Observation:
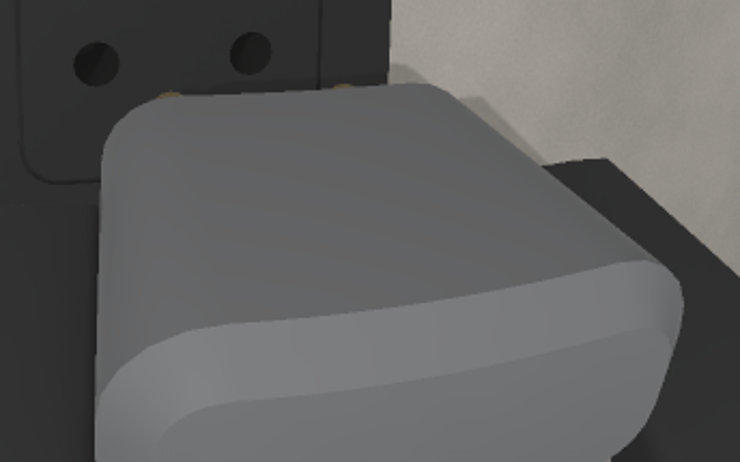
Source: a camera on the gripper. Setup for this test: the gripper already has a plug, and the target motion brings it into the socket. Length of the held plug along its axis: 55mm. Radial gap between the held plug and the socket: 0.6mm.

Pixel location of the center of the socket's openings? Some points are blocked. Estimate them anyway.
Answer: (175, 59)

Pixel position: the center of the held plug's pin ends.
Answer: (257, 105)

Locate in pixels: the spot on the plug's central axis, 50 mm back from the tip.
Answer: (406, 395)

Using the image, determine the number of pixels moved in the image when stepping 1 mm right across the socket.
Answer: 8.1

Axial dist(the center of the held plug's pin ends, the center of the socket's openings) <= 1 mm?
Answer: no

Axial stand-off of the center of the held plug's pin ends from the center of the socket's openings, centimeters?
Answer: 1.11 cm

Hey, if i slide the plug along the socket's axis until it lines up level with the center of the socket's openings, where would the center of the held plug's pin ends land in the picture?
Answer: (226, 79)

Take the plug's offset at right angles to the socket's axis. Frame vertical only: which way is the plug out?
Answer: Toward the bottom

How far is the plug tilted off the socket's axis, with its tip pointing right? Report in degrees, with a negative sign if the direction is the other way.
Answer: 10

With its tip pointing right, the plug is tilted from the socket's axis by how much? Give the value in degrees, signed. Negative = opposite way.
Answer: 10

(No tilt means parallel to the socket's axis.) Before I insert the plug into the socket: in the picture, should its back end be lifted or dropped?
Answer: Lifted

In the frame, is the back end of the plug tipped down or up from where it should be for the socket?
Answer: down

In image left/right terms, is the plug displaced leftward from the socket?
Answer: No

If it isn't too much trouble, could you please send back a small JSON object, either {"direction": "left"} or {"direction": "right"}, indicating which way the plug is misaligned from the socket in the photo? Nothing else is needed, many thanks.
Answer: {"direction": "right"}

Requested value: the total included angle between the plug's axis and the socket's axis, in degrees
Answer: 10°
